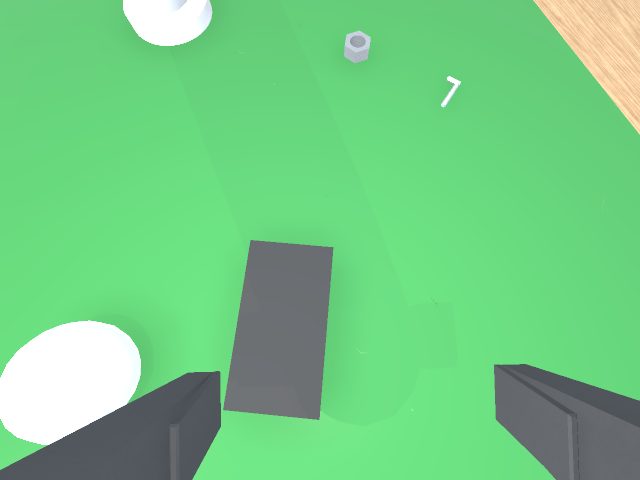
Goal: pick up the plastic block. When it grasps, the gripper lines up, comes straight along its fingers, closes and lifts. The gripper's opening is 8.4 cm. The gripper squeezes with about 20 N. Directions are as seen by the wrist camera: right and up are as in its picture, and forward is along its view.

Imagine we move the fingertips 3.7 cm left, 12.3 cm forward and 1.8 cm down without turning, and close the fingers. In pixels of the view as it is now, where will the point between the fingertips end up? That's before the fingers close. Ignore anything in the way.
[284, 331]

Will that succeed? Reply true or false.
true

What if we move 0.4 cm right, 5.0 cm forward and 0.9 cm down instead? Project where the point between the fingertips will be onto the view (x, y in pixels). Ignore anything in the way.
[353, 359]

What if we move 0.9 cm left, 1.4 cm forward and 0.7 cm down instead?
[328, 393]

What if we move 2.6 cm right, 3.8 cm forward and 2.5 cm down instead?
[406, 408]

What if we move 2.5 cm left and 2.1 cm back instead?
[265, 441]
